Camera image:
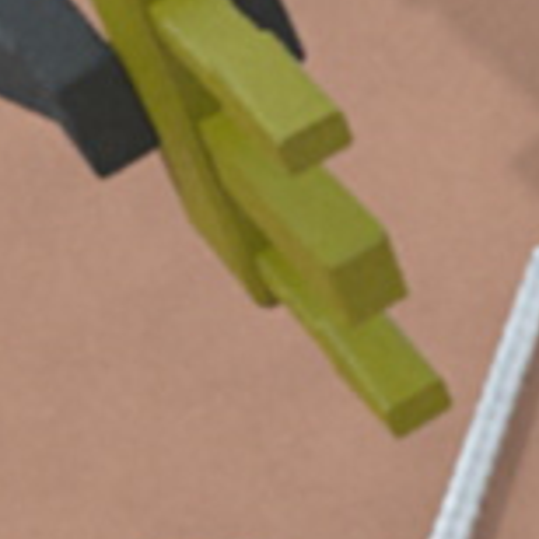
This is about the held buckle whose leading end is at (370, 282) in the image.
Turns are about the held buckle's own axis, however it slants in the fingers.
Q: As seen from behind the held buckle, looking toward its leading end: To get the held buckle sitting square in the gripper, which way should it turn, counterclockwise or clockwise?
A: clockwise

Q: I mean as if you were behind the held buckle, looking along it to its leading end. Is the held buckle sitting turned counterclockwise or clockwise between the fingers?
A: counterclockwise
